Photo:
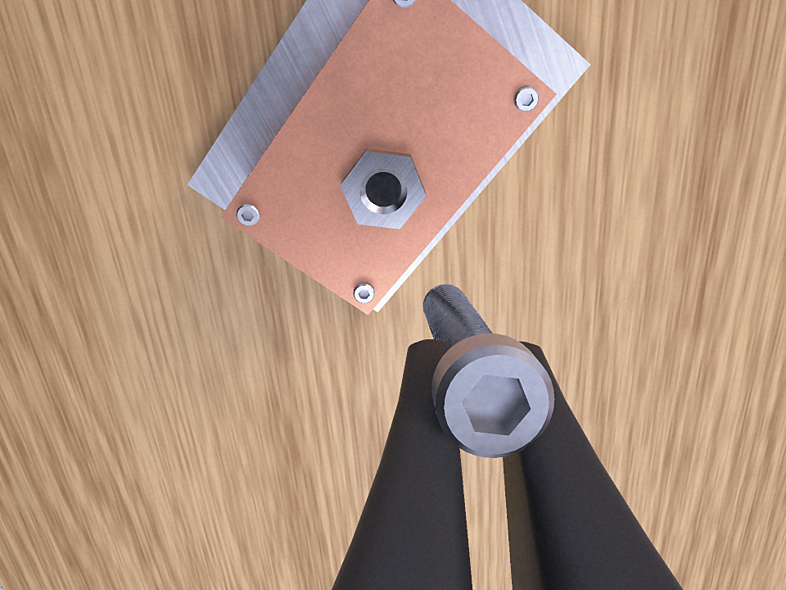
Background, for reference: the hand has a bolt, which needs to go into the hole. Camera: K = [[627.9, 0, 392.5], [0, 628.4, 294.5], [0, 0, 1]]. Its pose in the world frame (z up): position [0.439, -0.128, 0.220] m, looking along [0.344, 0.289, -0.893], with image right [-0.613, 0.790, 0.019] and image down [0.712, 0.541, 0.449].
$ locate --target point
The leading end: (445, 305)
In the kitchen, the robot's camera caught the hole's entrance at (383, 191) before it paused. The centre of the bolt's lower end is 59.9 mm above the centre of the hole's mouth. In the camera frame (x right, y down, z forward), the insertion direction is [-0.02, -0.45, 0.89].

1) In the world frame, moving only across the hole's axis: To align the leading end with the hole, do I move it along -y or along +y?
-y
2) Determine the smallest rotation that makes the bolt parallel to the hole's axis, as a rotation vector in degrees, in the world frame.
[-9, 12, 0]
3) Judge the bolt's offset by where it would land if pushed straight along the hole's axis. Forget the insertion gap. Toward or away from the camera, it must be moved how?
Toward the camera
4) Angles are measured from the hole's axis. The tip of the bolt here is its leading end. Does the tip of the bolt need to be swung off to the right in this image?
Yes.
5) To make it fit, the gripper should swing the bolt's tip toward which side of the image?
Right
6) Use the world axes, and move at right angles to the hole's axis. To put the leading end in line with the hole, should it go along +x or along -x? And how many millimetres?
+x, 4.7 mm
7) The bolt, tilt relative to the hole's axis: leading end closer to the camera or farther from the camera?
Farther
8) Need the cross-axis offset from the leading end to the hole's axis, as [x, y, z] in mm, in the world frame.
[4.7, -9.6, 0.0]
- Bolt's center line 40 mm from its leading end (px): (483, 380)
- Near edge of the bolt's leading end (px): (442, 283)
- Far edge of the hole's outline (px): (385, 208)
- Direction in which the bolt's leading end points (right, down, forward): [-0.03, -0.20, 0.98]
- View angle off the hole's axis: 17°
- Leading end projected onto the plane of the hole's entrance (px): (423, 199)
